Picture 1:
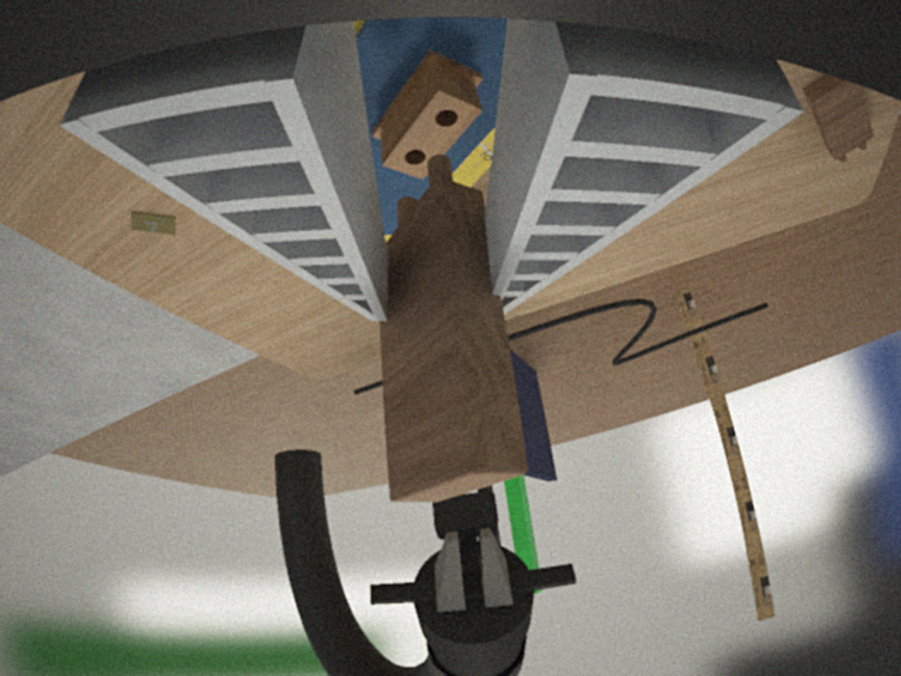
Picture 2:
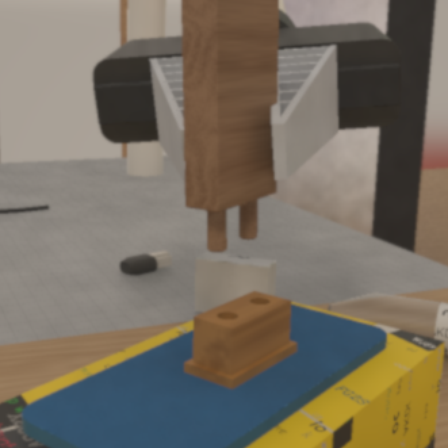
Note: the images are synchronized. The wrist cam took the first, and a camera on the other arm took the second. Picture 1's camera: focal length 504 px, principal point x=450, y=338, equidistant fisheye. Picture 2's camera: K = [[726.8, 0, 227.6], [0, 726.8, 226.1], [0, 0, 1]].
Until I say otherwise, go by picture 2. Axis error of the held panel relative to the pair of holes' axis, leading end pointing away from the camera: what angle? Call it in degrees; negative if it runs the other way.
0

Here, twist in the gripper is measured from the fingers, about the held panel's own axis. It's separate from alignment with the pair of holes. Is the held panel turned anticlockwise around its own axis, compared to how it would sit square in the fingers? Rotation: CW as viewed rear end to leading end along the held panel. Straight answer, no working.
No

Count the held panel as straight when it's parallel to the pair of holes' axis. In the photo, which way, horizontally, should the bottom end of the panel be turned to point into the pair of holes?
Left

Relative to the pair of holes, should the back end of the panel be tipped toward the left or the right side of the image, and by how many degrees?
Toward the right side, 2 degrees

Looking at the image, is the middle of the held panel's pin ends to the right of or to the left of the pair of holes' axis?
Left

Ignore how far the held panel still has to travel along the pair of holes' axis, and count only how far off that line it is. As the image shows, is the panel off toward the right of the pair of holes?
No

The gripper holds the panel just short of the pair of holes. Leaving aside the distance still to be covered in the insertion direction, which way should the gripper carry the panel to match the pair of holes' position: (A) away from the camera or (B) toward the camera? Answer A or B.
B

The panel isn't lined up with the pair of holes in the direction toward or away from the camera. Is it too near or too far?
Too far

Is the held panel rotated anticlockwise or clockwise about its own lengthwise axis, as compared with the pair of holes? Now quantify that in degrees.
Anticlockwise, 3 degrees
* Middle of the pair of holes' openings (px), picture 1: x=430, y=138
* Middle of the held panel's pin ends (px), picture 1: x=422, y=182
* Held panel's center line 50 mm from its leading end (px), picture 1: x=437, y=346
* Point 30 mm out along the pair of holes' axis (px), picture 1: x=441, y=210
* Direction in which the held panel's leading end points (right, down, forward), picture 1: [-0.10, -0.90, 0.43]
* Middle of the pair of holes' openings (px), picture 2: x=244, y=308
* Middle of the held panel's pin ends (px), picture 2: x=233, y=244
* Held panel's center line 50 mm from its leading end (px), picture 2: x=232, y=88
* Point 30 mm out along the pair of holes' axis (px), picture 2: x=246, y=219
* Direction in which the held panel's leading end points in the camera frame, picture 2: [0.00, 0.97, 0.24]
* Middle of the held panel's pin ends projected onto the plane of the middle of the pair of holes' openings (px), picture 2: x=231, y=305
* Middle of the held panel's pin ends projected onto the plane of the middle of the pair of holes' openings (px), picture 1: x=415, y=133
